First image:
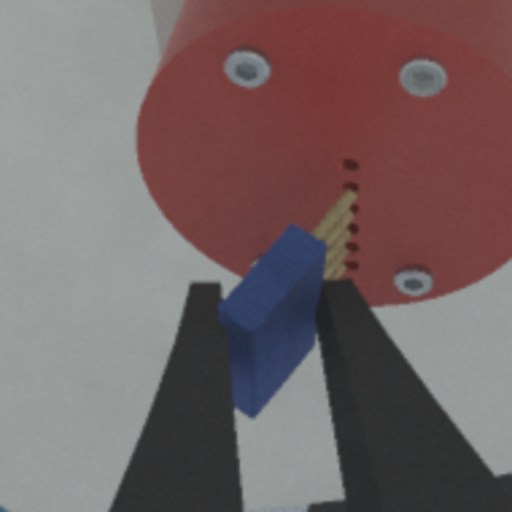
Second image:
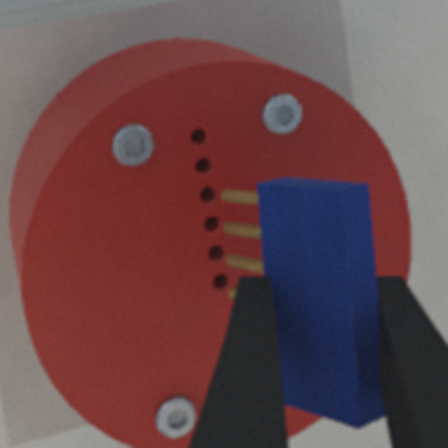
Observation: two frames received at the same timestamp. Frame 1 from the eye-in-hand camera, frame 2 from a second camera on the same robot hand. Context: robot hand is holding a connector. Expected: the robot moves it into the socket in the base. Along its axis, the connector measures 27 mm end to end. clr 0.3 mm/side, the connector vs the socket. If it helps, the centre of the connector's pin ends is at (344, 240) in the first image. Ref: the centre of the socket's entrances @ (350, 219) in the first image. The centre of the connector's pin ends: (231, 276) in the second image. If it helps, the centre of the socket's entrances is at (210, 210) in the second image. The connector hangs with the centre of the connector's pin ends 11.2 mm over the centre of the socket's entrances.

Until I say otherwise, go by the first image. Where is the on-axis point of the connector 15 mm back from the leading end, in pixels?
(287, 309)
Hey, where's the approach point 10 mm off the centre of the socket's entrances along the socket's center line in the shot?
(342, 265)
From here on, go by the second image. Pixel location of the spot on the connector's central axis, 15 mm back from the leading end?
(300, 290)
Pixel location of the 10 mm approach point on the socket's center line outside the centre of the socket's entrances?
(226, 228)
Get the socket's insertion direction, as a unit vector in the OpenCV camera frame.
[-0.26, -0.06, 0.96]
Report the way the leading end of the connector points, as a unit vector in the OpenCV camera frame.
[-0.65, 0.09, 0.76]
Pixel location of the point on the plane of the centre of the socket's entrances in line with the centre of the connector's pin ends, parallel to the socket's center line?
(213, 253)
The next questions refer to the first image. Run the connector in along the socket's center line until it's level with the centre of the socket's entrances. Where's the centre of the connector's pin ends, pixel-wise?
(353, 189)
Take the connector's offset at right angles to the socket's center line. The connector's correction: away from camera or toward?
Away from the camera.
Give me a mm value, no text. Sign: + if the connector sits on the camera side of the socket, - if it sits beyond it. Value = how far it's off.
7
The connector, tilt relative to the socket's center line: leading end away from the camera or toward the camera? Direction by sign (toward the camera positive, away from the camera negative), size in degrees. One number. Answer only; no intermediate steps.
+8.2
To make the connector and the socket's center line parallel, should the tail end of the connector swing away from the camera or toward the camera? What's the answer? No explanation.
toward
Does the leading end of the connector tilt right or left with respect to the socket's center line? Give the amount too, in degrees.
25.5° right
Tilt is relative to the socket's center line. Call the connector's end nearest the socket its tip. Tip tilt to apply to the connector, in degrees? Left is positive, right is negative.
+25.5°
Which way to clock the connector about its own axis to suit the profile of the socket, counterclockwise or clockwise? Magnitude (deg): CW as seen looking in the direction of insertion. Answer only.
8.0° counterclockwise
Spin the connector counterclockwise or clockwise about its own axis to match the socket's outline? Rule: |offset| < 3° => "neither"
counterclockwise
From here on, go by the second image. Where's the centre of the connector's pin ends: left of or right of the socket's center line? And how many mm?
1 mm right
